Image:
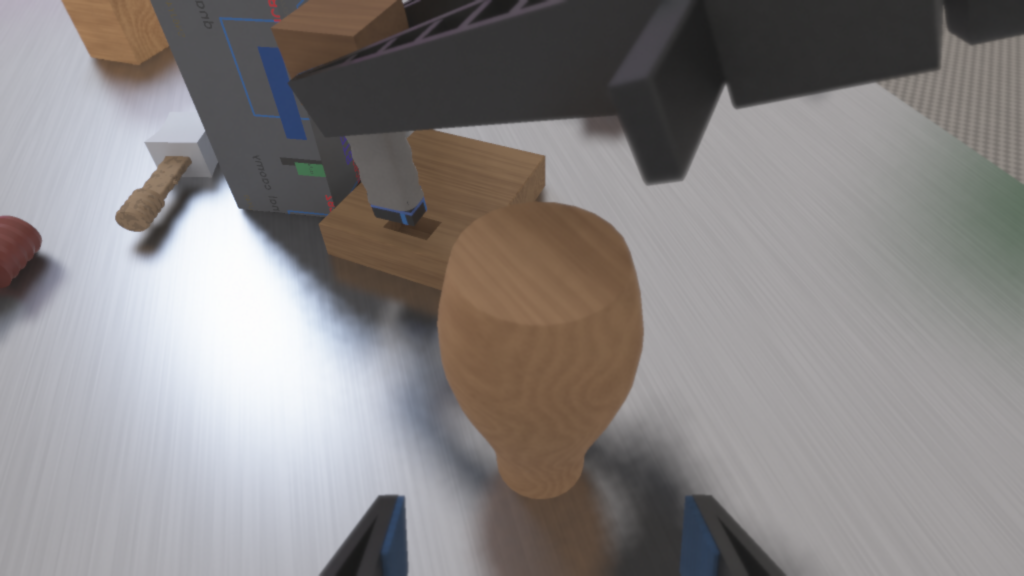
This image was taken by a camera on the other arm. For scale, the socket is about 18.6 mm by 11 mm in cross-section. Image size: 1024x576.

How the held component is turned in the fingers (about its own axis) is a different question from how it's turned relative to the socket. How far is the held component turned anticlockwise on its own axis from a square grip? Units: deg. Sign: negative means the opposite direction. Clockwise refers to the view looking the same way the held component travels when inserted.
0

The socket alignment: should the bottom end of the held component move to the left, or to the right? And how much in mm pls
3.1 mm right

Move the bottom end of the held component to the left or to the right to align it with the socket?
Right

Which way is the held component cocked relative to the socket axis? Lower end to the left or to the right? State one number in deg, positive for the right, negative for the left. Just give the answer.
5

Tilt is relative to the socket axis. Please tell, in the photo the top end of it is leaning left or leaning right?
left

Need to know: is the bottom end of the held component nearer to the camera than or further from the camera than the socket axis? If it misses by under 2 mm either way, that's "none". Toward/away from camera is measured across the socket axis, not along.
Nearer

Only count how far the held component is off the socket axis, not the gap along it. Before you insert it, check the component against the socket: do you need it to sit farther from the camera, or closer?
Farther
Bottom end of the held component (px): (401, 214)
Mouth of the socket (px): (412, 224)
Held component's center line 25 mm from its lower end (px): (382, 154)
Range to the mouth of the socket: 23.9 cm
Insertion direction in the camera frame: [0.03, 0.70, 0.71]
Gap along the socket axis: 10.4 mm
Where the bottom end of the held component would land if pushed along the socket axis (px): (405, 237)
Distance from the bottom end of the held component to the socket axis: 7.1 mm
